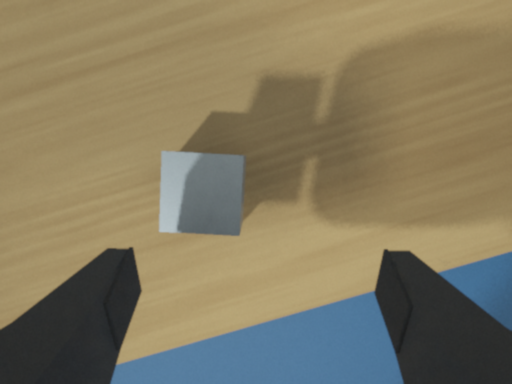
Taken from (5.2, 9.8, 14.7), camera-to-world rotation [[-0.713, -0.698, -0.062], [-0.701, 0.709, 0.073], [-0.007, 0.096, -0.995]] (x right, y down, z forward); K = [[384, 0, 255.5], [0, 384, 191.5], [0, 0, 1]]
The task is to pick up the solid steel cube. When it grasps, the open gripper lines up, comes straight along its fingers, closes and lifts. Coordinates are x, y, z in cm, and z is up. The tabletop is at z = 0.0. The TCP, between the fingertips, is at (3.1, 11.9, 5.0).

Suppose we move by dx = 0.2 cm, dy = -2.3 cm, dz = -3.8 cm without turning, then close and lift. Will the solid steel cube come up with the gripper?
No.

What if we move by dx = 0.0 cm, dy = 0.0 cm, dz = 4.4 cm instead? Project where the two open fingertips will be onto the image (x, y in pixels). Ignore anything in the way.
(42, 359) and (473, 363)

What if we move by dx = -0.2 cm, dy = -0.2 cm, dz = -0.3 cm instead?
(153, 265) and (386, 267)

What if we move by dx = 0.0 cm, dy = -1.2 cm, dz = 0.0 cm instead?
(168, 237) and (411, 239)
